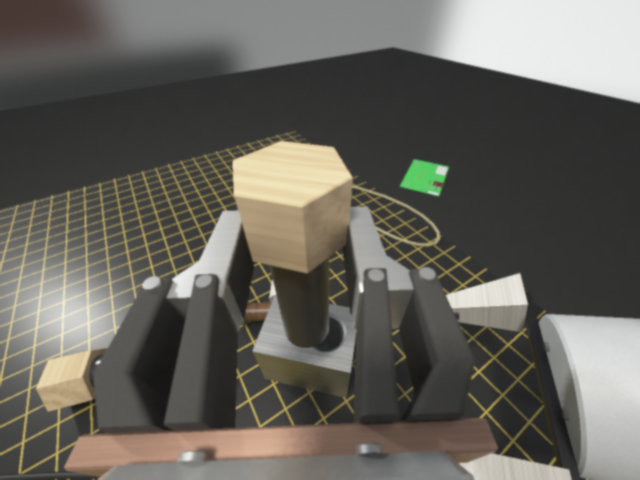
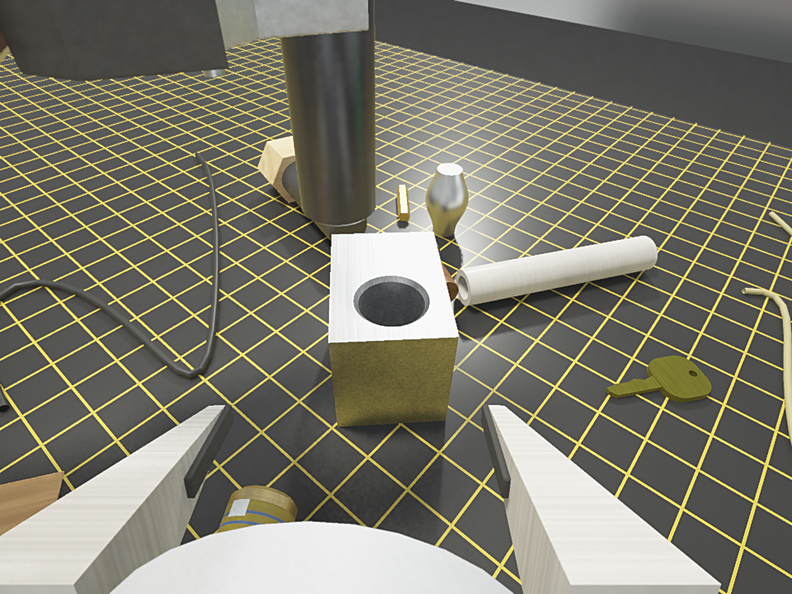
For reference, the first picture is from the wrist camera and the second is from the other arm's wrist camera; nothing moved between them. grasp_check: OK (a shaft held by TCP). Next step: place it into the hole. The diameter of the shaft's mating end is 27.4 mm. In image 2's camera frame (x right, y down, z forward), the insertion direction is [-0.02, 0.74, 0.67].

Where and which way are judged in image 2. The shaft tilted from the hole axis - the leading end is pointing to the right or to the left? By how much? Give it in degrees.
0°
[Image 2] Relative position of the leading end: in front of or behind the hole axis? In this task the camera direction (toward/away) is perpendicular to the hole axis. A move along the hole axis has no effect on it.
behind
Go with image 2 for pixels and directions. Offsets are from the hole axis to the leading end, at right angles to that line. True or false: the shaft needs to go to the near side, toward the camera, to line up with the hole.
True
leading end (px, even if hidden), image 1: (306, 327)
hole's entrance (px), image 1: (325, 331)
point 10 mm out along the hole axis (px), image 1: (325, 325)
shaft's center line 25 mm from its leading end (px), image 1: (304, 305)
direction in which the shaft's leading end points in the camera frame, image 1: [0.01, 0.71, 0.70]
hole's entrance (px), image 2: (391, 299)
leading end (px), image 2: (339, 208)
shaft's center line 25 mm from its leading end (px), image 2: (335, 143)
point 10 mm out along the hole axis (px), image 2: (392, 281)
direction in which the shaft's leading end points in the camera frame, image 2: [-0.02, 0.74, 0.67]
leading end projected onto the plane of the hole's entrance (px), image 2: (344, 289)
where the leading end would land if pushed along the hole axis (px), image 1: (309, 354)
